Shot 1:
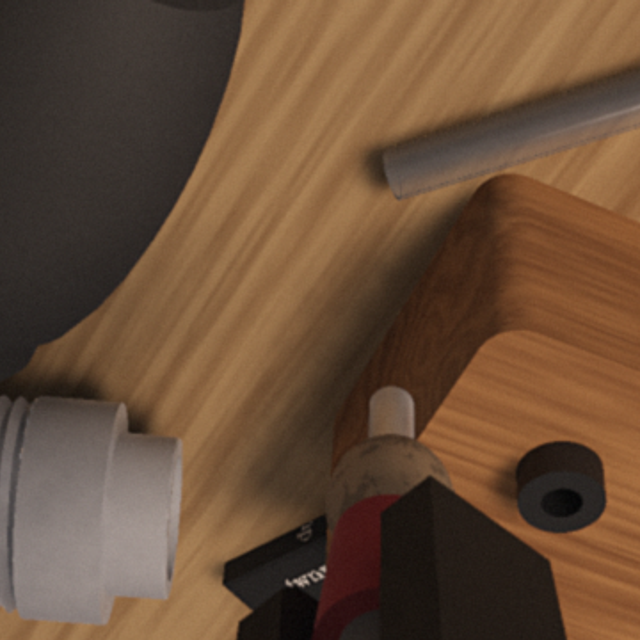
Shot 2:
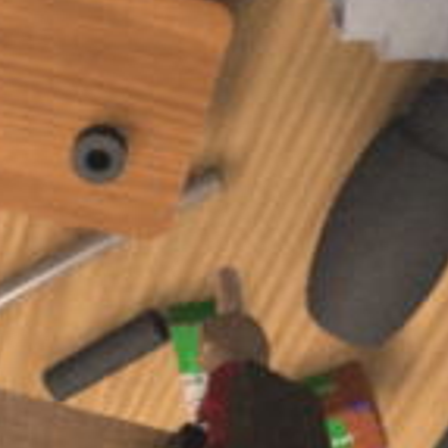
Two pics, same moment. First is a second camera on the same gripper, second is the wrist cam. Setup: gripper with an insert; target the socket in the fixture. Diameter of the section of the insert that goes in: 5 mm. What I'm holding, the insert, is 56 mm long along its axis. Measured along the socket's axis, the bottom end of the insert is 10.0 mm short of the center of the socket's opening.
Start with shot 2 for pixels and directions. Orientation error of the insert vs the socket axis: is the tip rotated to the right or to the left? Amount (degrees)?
left, 2°

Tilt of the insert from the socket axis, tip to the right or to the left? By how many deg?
left, 2°

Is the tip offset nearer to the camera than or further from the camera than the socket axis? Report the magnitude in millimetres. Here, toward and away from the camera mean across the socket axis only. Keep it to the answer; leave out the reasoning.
further, 21.0 mm

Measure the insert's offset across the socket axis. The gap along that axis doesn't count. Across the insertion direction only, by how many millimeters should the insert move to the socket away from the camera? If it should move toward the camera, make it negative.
-21.0 mm

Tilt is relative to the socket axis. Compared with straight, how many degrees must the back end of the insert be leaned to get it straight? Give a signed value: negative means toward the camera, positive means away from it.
-12°

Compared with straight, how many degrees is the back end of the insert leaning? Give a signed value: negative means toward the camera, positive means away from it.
+12°

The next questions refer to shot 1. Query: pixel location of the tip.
[391, 404]

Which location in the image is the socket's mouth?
[561, 503]

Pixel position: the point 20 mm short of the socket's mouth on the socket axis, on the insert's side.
[571, 623]

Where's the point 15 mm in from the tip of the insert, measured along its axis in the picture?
[390, 475]

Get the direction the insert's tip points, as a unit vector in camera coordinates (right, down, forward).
[0.03, -0.54, 0.84]

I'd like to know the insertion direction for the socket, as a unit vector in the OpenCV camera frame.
[0.04, -0.71, 0.70]

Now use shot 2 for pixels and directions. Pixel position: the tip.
[226, 274]

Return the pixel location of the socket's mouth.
[98, 160]

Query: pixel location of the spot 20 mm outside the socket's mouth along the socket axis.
[90, 207]

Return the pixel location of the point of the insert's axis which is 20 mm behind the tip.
[234, 349]

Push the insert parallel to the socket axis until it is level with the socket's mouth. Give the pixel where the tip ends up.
[224, 249]

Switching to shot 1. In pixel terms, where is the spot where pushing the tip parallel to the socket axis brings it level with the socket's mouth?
[392, 346]

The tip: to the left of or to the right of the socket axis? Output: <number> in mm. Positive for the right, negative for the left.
-20.0
